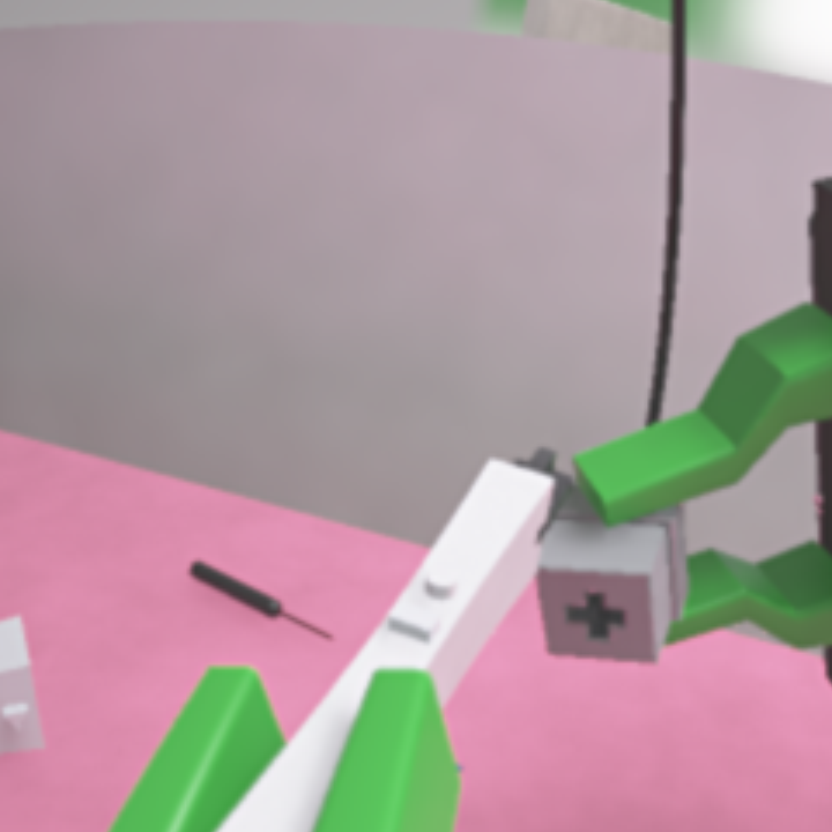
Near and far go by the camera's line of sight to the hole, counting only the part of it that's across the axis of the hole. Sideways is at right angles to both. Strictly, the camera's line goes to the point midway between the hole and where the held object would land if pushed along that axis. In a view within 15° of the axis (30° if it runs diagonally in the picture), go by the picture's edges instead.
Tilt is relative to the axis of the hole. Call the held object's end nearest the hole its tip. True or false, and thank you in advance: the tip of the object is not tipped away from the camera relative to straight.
False
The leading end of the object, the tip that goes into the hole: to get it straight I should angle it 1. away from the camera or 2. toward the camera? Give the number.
2
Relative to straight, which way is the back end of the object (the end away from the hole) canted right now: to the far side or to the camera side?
Camera side
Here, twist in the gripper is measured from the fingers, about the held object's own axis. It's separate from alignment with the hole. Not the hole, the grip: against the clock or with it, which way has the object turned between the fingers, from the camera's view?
with
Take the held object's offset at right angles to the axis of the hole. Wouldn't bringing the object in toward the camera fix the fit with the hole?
No
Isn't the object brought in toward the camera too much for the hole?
Yes
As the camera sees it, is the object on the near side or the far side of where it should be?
the near side
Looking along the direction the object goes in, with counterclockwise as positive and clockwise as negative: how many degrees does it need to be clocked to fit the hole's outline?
15°
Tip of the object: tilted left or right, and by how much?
Right by 4°
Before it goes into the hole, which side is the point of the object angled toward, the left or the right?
It's angled toward the right.
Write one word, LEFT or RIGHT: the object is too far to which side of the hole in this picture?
LEFT
